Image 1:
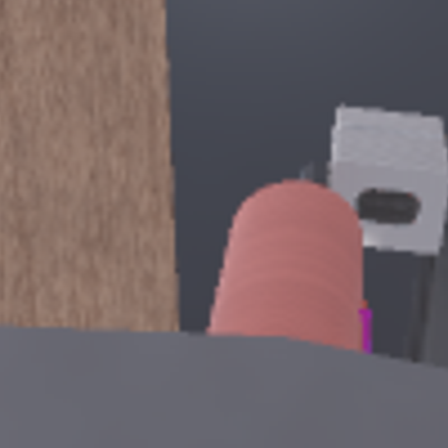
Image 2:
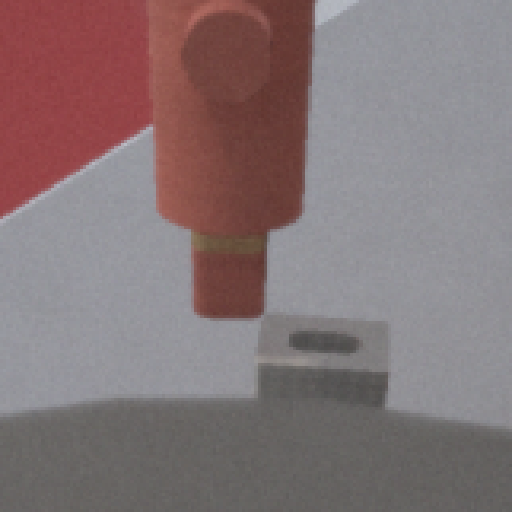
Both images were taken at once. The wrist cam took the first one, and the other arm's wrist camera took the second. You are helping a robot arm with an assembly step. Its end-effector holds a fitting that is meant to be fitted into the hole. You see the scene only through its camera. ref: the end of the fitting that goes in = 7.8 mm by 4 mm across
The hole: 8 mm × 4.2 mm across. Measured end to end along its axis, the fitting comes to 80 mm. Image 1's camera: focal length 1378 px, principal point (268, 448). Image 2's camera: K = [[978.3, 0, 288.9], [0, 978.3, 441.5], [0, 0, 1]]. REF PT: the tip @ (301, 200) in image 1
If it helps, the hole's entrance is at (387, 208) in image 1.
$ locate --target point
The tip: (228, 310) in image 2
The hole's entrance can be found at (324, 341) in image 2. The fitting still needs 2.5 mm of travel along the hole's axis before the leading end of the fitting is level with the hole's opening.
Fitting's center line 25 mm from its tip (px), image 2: (231, 70)

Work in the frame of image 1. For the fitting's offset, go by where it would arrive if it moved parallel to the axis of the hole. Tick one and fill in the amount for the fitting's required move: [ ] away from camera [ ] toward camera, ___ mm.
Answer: Away from camera, 1.6 mm

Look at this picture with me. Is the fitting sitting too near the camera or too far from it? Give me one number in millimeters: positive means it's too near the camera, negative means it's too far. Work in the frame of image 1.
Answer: +1.6 mm
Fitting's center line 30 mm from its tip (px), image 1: (289, 305)
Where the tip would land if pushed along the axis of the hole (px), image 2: (228, 330)

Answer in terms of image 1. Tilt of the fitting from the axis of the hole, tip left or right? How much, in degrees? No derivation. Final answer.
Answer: 0°
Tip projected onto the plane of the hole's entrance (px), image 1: (302, 193)
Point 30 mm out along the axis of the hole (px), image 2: (348, 52)

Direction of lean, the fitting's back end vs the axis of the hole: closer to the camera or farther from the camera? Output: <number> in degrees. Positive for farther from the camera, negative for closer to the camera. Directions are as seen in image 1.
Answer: 0
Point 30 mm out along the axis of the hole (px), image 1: (392, 312)

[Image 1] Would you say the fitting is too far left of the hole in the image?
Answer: Yes
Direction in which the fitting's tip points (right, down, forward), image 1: [0.06, -0.50, 0.86]

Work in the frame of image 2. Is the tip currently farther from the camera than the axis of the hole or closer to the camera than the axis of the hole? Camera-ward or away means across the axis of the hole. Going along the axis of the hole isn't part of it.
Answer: Farther
